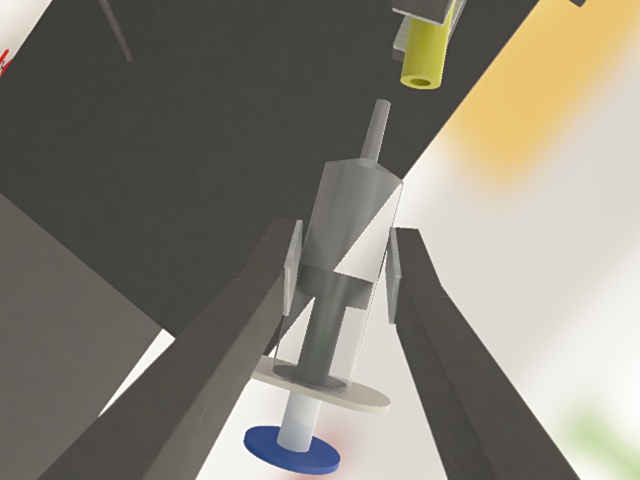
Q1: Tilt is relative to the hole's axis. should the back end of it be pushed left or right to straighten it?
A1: right
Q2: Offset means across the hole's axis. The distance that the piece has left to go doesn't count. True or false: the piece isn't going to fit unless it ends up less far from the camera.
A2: True
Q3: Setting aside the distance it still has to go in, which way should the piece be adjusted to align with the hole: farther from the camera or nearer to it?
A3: Nearer
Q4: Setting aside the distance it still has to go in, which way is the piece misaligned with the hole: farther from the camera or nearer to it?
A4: Farther
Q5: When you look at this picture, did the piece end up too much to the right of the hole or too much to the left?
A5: left
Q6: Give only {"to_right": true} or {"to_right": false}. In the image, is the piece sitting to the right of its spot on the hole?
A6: {"to_right": false}
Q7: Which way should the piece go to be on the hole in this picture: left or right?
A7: right
